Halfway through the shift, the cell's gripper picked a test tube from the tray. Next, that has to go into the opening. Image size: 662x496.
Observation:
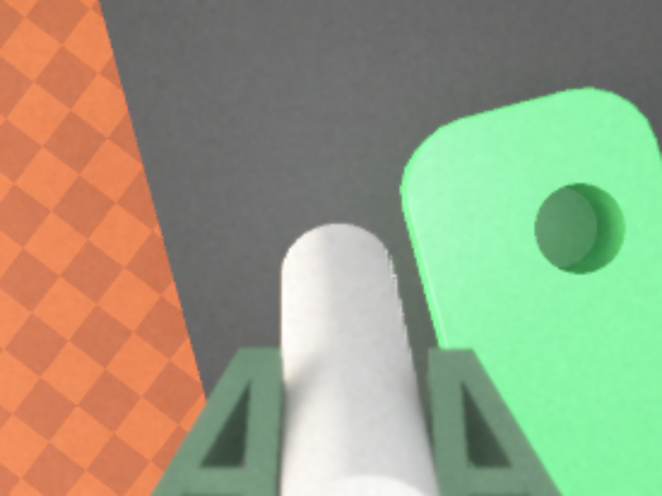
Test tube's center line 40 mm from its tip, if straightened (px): (331, 294)

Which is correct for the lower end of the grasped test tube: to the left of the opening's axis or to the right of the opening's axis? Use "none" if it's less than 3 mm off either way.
Left

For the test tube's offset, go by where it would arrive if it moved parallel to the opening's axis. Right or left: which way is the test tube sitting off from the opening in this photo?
left

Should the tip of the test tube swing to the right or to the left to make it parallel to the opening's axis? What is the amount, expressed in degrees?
Right, 3°

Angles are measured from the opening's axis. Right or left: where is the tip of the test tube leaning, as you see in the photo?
left
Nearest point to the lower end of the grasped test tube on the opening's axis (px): (649, 233)

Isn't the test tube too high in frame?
No

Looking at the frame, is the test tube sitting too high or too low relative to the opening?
Too low
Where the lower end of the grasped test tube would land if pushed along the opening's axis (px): (342, 259)

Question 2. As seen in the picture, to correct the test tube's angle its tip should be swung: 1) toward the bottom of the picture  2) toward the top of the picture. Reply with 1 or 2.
1

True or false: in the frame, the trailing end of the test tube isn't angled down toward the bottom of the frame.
False
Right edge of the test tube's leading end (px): (388, 273)
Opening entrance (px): (579, 228)
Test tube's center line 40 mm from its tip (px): (355, 456)
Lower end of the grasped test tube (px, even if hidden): (337, 274)
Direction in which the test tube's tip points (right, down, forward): [-0.04, -0.31, 0.95]
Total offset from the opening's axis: 31 mm
